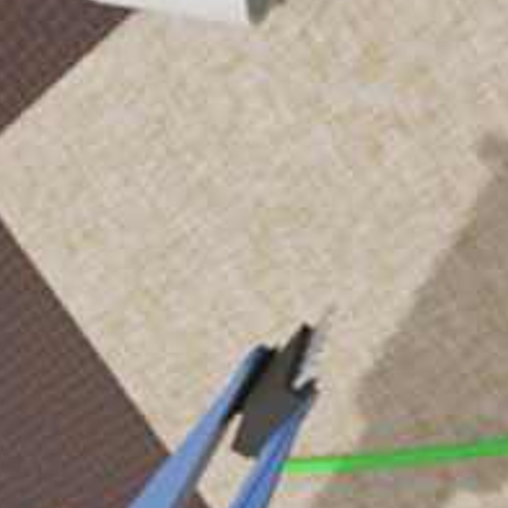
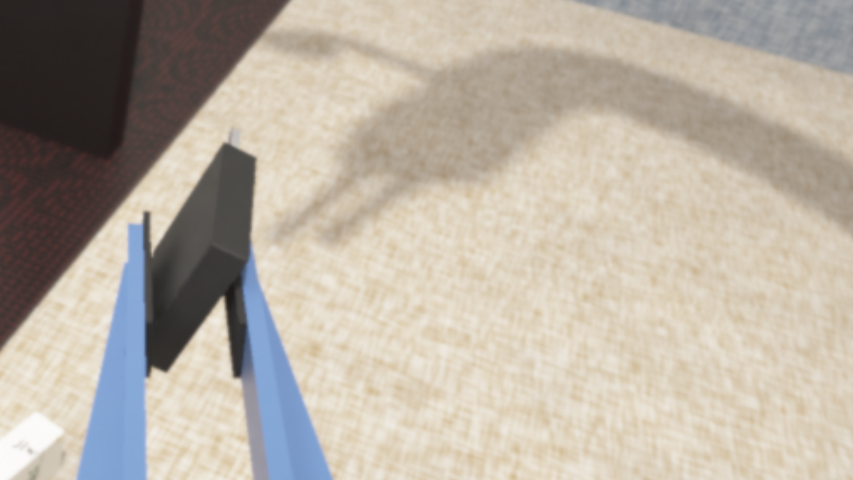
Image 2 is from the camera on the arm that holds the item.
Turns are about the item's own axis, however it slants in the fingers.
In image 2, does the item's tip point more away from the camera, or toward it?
Away

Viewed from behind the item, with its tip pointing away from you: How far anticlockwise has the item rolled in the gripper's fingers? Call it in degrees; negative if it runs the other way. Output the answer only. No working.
-24

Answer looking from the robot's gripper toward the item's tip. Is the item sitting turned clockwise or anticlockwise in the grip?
Clockwise
